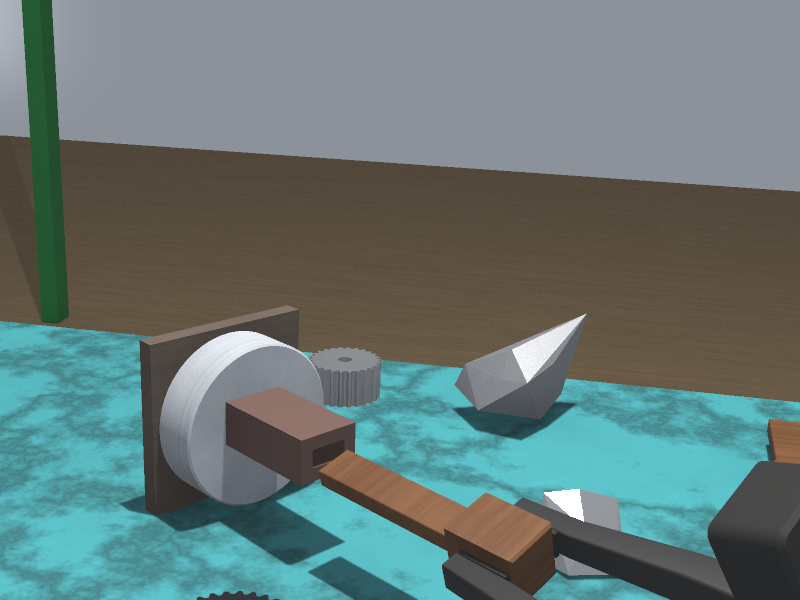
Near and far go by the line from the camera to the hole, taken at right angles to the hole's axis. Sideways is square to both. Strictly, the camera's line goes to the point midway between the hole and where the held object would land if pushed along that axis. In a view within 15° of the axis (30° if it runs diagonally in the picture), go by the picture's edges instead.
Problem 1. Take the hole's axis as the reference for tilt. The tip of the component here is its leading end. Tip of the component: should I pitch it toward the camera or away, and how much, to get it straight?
Away, 2°
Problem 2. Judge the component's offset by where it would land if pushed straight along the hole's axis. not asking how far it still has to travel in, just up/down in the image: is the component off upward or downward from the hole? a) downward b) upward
a
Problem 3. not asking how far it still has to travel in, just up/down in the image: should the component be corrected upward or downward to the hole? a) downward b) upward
b
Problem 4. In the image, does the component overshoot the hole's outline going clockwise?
No.
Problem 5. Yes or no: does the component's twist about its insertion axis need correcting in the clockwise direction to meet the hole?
Yes
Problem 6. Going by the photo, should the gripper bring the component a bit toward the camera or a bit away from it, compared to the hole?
A bit away from the camera, 1.7 mm.
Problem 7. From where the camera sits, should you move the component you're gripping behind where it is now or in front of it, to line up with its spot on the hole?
Behind
